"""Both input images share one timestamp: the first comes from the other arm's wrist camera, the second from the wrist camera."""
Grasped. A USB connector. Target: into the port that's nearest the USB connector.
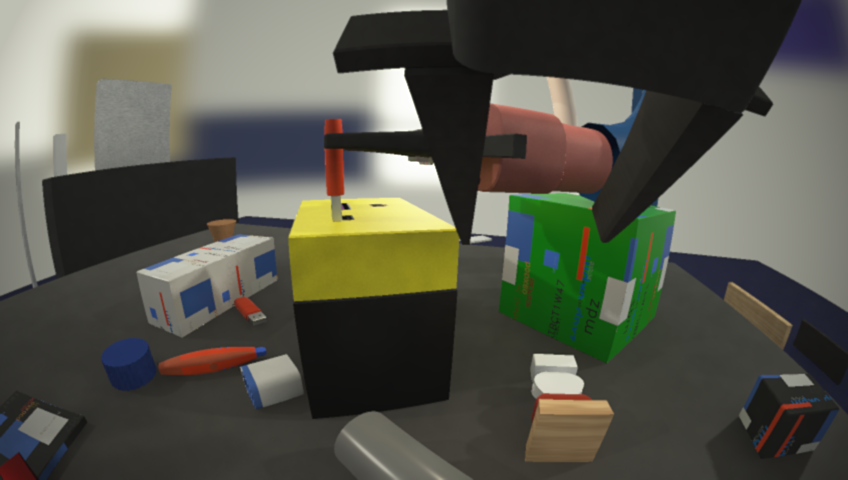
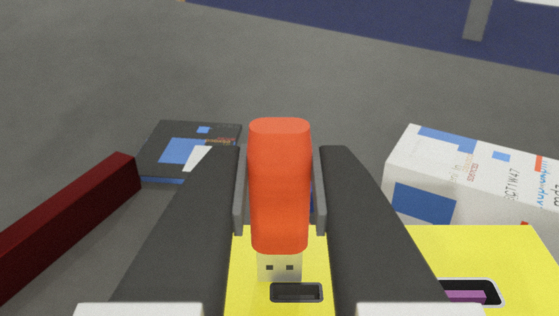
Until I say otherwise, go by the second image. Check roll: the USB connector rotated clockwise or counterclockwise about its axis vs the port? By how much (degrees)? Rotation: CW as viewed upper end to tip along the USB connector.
0.0 deg
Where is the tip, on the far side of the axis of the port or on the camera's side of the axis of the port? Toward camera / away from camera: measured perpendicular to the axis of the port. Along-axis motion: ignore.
Far side
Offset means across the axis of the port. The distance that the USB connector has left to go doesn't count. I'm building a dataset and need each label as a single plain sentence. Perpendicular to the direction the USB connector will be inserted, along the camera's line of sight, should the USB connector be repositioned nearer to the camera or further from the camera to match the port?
It should be repositioned nearer to the camera.
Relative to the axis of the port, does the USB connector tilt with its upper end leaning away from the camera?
Yes
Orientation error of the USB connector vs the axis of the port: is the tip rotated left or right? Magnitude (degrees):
Right, 0.1 deg
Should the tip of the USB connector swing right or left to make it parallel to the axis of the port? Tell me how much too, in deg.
Left, 0.1 deg
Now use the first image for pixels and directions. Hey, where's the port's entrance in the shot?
(346, 217)
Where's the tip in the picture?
(336, 219)
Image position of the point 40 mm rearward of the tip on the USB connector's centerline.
(333, 135)
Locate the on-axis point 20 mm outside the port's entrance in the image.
(346, 177)
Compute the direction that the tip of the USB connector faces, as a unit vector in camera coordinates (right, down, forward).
[0.01, 0.97, 0.25]
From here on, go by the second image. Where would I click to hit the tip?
(279, 276)
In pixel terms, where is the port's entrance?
(296, 292)
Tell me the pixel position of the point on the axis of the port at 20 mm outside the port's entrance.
(298, 238)
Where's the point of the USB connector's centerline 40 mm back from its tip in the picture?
(279, 152)
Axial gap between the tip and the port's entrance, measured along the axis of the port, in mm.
0.2 mm
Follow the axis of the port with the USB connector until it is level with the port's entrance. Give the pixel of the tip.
(279, 276)
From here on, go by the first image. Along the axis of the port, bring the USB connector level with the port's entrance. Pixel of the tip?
(336, 219)
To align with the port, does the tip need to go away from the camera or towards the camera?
Away
